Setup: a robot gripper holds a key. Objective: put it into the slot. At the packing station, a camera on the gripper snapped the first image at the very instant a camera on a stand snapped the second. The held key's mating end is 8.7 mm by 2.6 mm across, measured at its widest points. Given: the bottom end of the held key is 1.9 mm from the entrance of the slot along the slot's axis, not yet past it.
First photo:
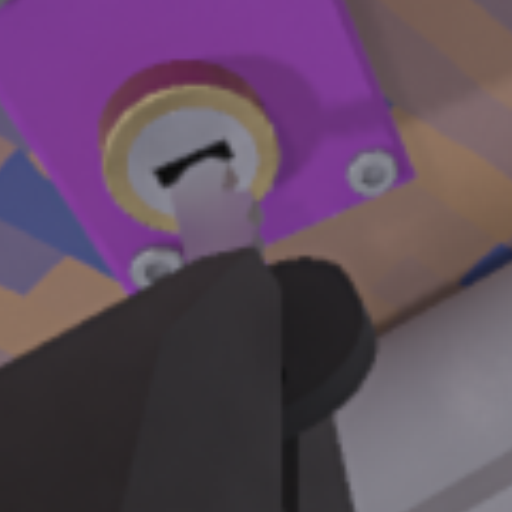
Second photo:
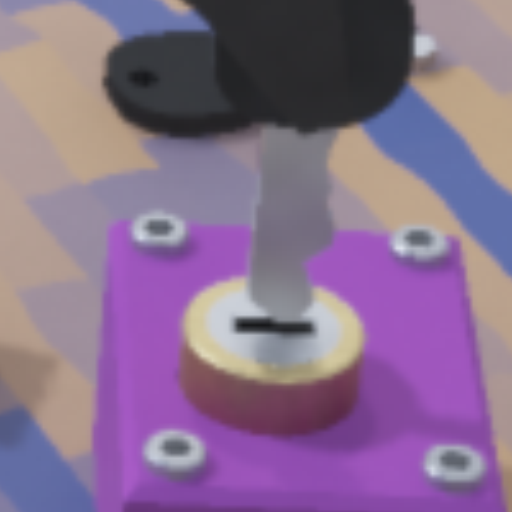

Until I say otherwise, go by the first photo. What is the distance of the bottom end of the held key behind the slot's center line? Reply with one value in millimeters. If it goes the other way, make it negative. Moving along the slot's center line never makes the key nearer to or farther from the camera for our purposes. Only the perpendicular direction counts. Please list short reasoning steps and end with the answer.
The first photo: tip at (205, 170), slot at (193, 163)
The second photo: tip at (284, 314), slot at (273, 326)
Let g be the gap along the axis, d the offset away from the first photo's camera, and s the offset to the right in the first photo
s ≈ 1.1 mm
In the first photo it looks 1.1 mm out along the axis: 0.49 g + 0.87 d - 0.01 s = 1.1
In the second photo it looks 1.4 mm out along the axis: 0.82 g - 0.57 d - 0.04 s = 1.4
Solving: g = 1.9 mm, d = 0.2 mm
So: 0.2
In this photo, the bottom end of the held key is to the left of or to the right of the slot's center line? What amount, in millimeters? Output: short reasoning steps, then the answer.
Tip at (205, 170), slot at (193, 163)
Gap along the axis ≈ 1.9 mm
Pushed straight in, it lands at (203, 162)
Its miss has a component of 9.3 px to the right
Scale that way ≈ 8.82 px/mm
Offset = 9.3 / 8.82 = 1.1 mm
So: Right, 1.1 mm
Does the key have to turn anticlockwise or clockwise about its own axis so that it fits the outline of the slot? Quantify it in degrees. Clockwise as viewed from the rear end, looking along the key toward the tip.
Clockwise, 2 degrees
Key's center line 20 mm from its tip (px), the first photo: (233, 262)
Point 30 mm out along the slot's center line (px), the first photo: (235, 307)
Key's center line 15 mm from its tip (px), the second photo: (296, 201)
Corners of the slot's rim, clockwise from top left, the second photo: (231, 316), (314, 320), (316, 336), (232, 332)
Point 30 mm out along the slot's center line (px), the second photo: (297, 97)
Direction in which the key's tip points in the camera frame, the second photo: [-0.01, 0.87, 0.50]
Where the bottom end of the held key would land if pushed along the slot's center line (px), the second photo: (283, 328)
